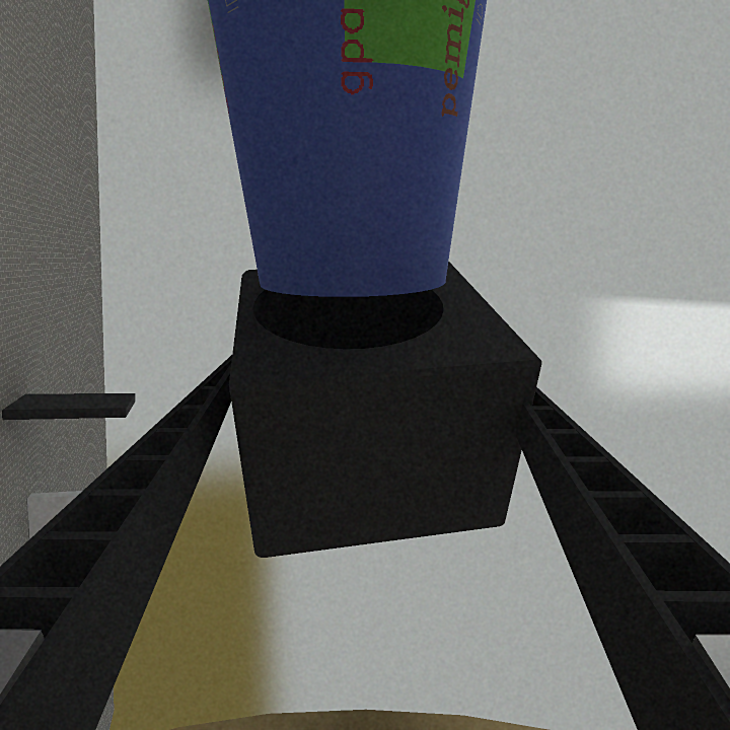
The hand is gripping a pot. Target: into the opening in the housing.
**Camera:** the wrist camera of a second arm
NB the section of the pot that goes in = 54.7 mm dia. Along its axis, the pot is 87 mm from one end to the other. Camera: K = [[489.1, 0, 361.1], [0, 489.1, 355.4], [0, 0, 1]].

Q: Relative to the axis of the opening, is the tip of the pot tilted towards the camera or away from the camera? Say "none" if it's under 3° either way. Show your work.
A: If it were straight, the pot would be seen about 68° from end-on
It's seen about 82° from end-on
Its tail end leans 82 - 68 = 14° away from the camera, so its tip points towards the camera
Final answer: Towards

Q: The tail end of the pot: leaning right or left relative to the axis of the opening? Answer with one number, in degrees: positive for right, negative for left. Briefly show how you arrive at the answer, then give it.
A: Tip at [352, 281]
50 mm back along its center line: [349, 96]
If it were straight, that would be at [353, 92]
The difference has a component of 3.6 px left
At about 3.85 px/mm, that's 3.6 / 3.85 = 0.9 mm
Its tail end leans asin(0.9 / 50) = 1° that way, so its tip points right
Final answer: -1

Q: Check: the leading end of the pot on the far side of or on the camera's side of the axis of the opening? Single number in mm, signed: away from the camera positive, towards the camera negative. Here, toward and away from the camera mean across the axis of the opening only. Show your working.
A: Tip at [352, 281], opening at [348, 302]
Gap along the axis ≈ 6.8 mm
Pushed straight in, it lands at [352, 302]
Its miss has a component of 0.0 px away from the camera
Scale that way ≈ 1.35 px/mm
Offset = 0.0 / 1.35 = 0.0 mm
Final answer: 0.0

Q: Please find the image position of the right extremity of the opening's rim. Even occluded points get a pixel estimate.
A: [442, 302]

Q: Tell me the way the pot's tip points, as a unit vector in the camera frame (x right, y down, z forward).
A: [0.01, 0.96, 0.28]
